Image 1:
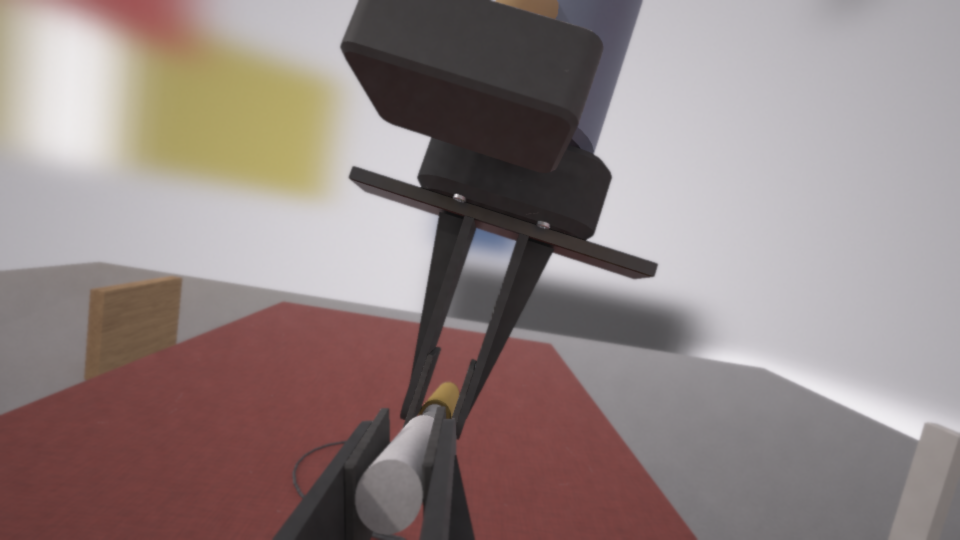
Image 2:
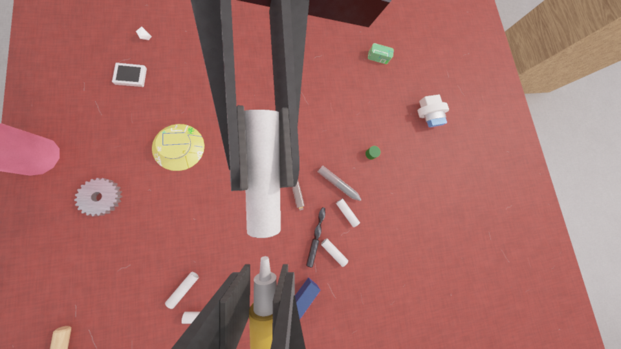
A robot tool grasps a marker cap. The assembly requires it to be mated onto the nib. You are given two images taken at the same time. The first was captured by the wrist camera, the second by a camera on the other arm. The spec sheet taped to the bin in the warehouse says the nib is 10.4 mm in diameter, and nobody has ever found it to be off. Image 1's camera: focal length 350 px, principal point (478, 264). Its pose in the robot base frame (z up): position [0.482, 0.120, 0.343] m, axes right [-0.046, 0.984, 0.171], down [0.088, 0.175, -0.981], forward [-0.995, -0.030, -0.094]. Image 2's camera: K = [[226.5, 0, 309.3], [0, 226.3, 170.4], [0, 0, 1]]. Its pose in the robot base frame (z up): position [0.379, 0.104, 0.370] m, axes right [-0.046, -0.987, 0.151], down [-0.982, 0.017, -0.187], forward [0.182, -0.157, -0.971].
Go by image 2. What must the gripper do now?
It's lined up and straight, so push it straight on.
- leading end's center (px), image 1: (423, 436)
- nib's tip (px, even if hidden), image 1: (427, 429)
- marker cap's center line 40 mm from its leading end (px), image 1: (397, 482)
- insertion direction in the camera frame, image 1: [-0.01, 0.23, 0.97]
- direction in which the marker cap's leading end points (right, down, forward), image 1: [-0.01, 0.23, 0.97]
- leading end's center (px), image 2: (264, 231)
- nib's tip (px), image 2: (264, 258)
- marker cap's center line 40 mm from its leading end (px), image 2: (261, 131)
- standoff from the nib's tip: 11.9 mm
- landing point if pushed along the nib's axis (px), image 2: (264, 258)
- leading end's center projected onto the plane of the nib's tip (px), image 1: (427, 428)
